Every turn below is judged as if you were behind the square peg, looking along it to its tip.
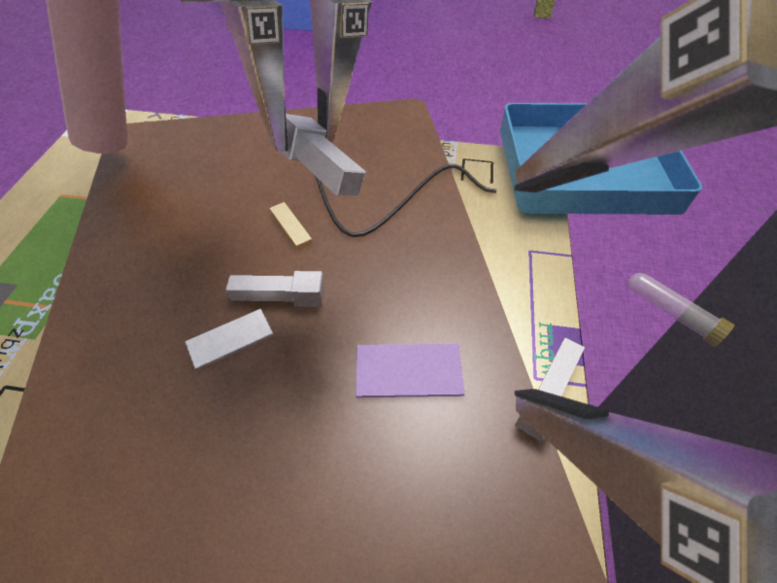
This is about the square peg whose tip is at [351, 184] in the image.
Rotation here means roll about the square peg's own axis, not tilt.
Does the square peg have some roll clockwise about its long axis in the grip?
No

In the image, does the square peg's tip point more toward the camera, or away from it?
Toward

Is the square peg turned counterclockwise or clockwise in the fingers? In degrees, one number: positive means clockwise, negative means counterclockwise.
-16
